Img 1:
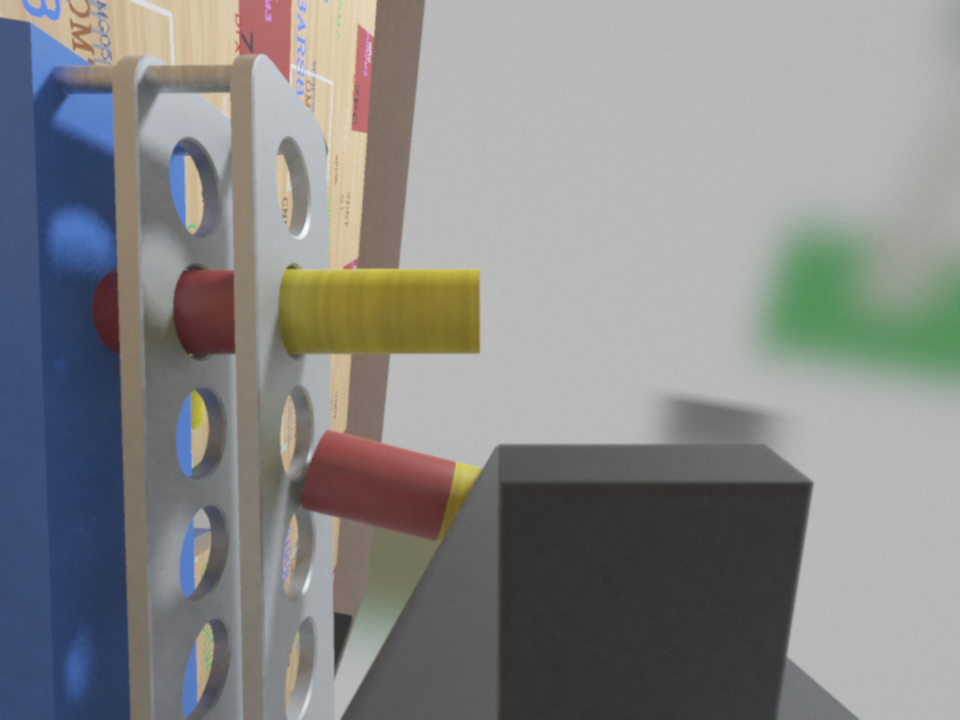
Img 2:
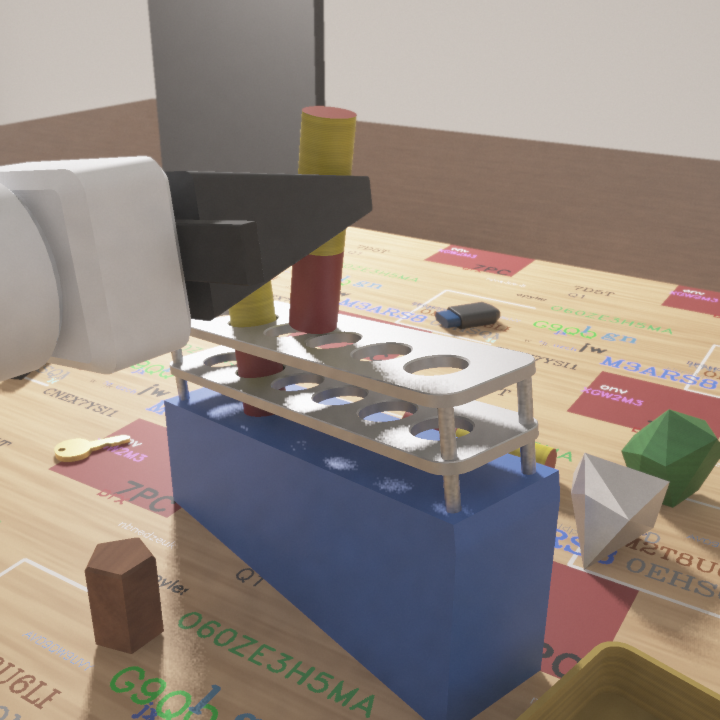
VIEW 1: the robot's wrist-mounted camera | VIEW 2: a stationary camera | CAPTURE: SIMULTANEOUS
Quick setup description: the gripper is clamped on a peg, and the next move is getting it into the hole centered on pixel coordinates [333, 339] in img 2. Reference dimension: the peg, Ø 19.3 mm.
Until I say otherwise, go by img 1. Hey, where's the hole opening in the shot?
(300, 551)
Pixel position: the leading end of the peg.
(317, 468)
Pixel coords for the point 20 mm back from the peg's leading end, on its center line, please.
(398, 489)
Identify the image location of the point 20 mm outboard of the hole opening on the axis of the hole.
(386, 552)
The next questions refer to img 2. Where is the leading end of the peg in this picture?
(312, 323)
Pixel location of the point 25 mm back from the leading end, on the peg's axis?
(317, 263)
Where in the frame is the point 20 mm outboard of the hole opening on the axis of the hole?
(327, 287)
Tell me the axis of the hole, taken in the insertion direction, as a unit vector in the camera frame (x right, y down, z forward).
[0.10, 0.95, 0.29]
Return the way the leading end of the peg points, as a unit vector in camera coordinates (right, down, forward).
[-0.09, 0.89, 0.45]
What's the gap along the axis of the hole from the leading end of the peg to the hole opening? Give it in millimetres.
2.6 mm
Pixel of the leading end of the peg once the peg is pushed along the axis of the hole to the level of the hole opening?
(313, 329)
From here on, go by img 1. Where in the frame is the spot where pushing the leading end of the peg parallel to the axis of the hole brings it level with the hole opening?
(305, 468)
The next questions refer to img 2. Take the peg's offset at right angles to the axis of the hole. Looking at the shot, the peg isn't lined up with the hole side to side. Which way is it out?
Left
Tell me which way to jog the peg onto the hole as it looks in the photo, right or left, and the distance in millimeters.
Right, 7.1 millimeters
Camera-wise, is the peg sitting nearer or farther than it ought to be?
farther
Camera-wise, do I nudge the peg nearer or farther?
nearer
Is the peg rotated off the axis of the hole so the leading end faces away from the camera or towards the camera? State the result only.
away
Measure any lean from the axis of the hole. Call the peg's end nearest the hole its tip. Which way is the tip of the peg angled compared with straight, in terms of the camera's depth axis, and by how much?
Away from the camera, 10.8°
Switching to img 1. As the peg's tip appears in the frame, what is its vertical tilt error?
Tip tilted up
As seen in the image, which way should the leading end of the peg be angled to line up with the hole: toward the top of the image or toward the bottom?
bottom
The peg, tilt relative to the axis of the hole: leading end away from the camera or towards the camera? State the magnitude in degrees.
7.0° towards
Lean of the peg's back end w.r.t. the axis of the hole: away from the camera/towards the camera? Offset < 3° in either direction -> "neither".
away
